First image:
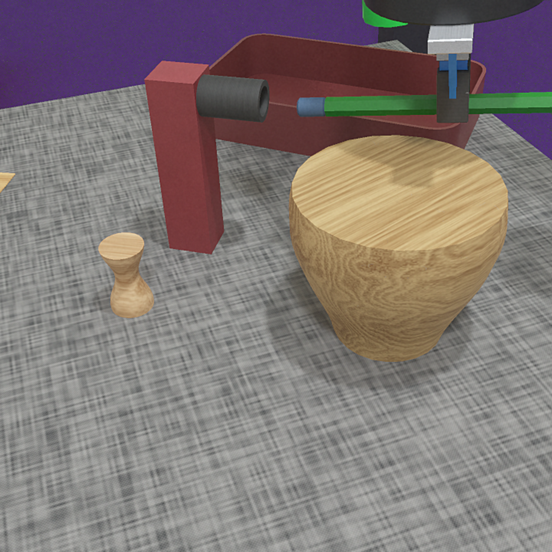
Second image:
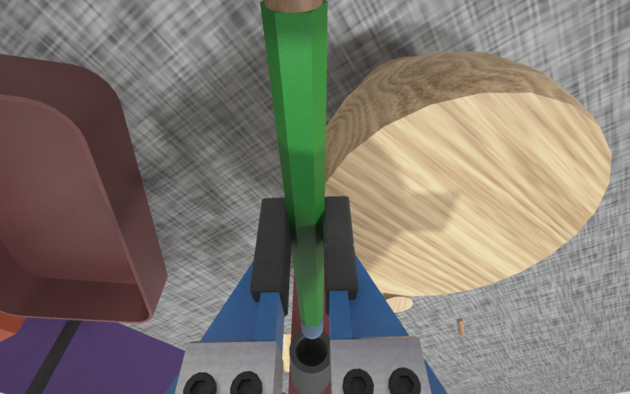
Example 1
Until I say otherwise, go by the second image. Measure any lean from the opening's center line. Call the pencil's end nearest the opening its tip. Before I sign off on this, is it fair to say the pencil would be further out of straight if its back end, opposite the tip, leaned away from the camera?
No
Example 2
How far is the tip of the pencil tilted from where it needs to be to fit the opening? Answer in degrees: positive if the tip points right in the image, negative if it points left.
+2°
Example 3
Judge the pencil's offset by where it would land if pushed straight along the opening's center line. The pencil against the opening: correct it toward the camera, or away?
toward the camera
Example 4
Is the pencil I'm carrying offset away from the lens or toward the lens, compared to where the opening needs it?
It's offset away from the lens.
